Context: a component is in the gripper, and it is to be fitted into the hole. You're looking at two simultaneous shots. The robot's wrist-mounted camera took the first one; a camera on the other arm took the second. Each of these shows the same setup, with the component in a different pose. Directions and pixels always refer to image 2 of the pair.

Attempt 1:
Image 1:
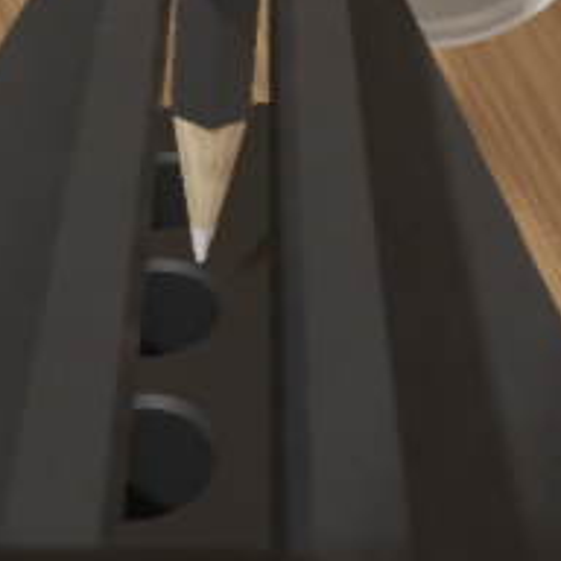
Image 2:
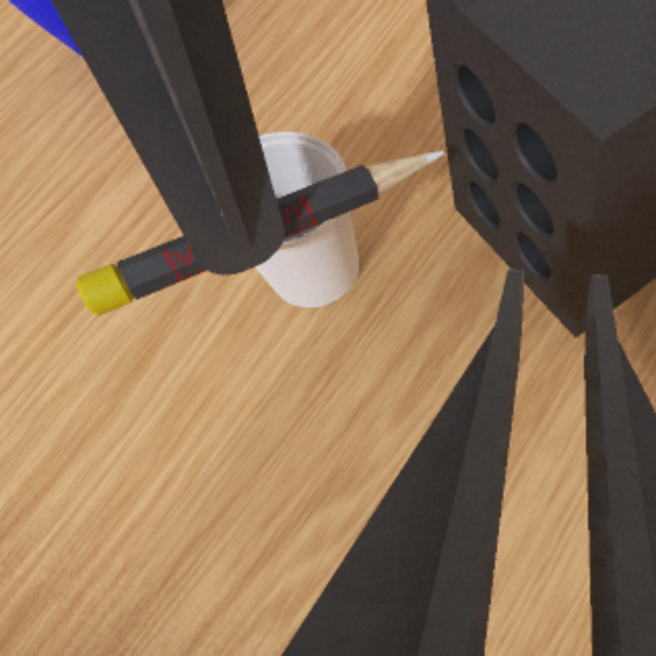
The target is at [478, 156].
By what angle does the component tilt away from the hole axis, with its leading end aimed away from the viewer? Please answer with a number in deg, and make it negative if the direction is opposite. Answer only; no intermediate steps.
1
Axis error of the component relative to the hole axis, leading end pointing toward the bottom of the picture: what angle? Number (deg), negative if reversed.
9
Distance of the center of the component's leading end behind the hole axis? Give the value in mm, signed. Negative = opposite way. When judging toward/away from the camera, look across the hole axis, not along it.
2
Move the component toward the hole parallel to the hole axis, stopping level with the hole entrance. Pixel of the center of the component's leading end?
[464, 139]

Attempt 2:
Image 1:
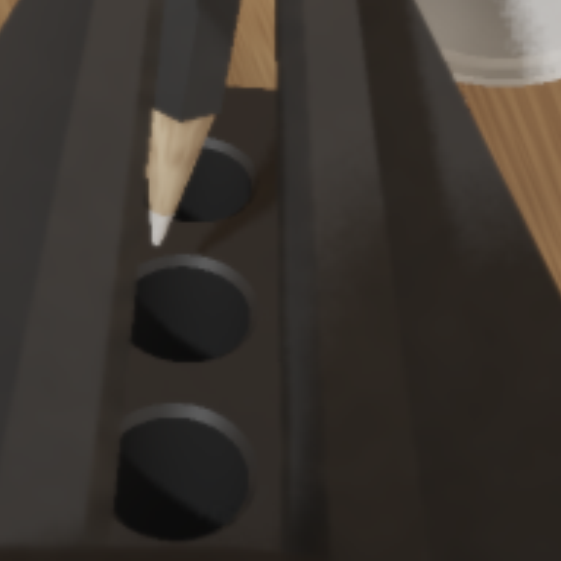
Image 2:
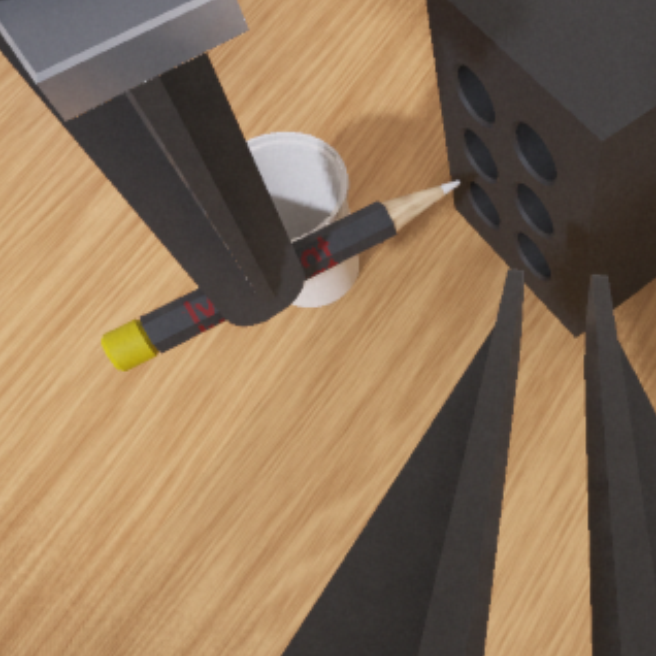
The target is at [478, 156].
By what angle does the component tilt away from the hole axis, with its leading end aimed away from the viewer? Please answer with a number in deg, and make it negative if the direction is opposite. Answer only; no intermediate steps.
-1
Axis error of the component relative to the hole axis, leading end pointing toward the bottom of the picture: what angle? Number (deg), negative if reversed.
5
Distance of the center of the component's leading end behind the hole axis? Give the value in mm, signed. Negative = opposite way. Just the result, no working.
-2
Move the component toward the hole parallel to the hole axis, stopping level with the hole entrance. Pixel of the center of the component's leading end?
[487, 164]

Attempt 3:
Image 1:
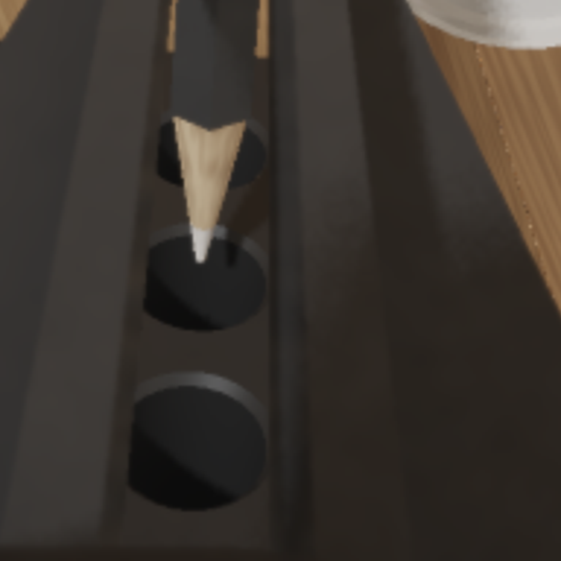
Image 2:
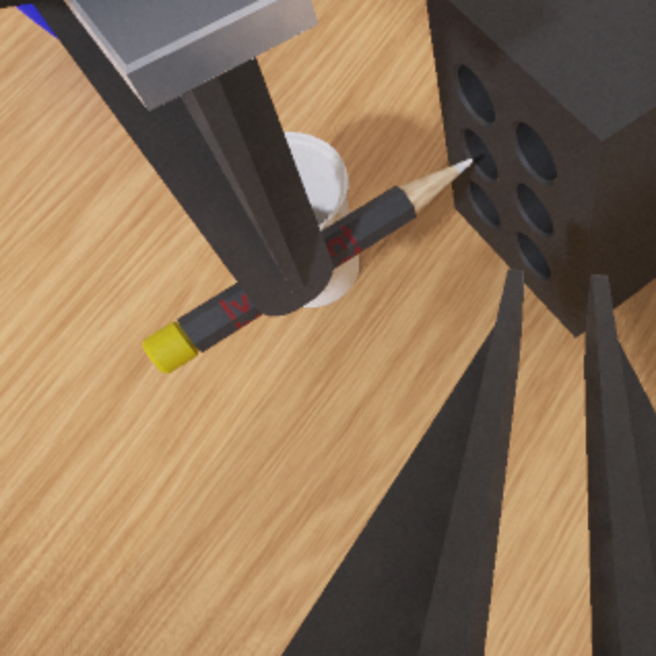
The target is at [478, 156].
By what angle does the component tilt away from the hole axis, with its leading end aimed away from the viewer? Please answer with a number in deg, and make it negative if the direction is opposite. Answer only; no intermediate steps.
0
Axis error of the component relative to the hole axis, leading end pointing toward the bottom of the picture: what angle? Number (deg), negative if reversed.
0
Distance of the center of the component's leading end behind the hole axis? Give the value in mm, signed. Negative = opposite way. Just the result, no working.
0
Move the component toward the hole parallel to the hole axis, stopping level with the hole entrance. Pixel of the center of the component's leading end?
[478, 156]

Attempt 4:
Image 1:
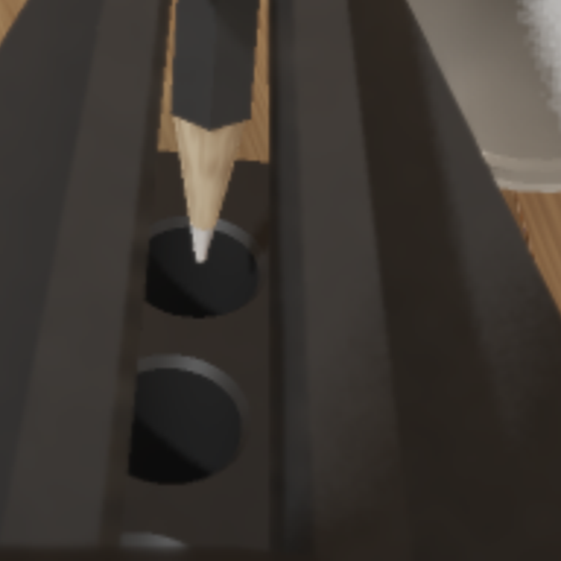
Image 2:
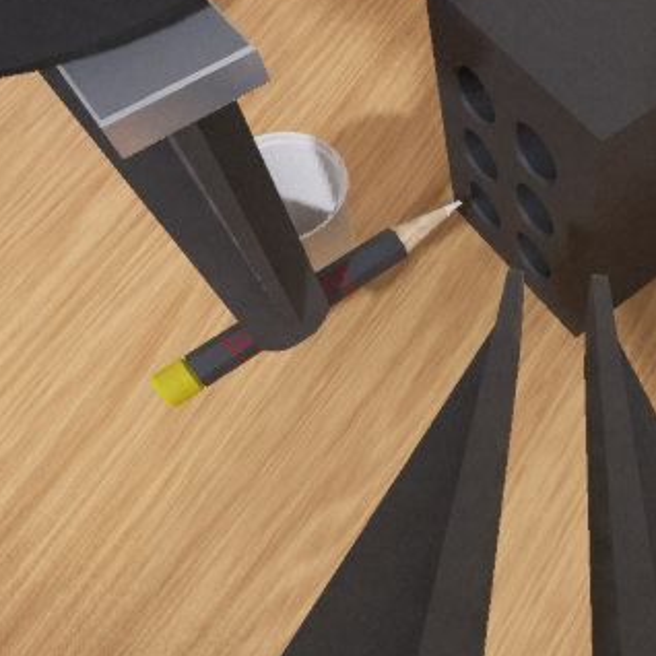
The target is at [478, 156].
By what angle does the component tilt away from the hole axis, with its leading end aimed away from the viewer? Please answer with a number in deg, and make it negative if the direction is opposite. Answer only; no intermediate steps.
0
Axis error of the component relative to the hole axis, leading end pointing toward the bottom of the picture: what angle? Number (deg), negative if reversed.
0
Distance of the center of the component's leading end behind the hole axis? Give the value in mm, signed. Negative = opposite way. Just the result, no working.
14
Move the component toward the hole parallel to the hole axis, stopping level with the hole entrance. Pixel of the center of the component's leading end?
[479, 189]
